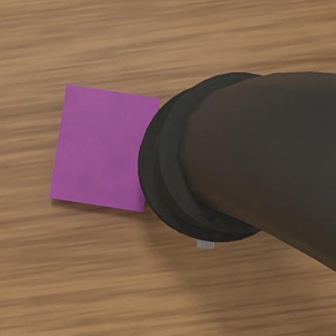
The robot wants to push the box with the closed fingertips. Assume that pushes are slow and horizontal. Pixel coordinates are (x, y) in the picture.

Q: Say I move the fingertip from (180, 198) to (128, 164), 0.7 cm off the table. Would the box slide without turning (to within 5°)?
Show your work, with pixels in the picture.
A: In the picture, it goes mostly left.
The center of mass is at (104, 149).
The push's line passes through the center of mass.
Pushing left, through the center of mass, slides it with almost no turn.
Answer: Yes.
